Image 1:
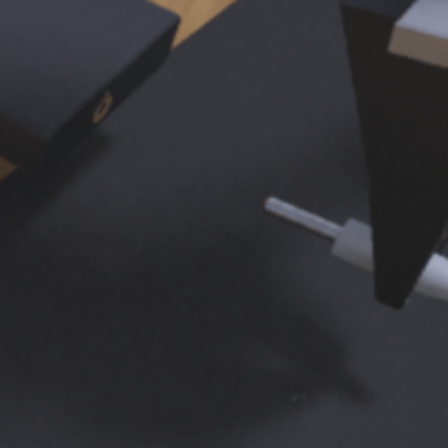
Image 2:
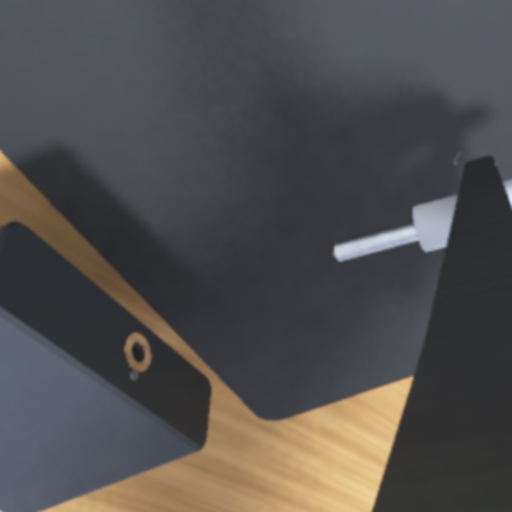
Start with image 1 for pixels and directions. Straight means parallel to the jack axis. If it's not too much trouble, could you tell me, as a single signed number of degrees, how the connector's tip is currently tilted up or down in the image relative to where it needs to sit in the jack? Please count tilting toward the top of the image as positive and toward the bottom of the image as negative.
-5°
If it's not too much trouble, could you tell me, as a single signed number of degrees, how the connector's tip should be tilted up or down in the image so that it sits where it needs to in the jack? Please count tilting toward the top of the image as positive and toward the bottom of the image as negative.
+5°
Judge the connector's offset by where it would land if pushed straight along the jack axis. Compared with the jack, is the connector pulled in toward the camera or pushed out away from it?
Pushed out
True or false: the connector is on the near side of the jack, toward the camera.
False
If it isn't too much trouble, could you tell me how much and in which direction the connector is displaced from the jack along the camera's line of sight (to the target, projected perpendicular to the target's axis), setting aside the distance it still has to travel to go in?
4 mm away from the camera
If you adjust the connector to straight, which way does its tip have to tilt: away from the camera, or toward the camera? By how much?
Toward the camera, 6 degrees
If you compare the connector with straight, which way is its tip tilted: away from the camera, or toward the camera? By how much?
Away from the camera, 6 degrees
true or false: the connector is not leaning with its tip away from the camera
false
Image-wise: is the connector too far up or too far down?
Too far down
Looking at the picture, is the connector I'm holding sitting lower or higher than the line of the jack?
lower
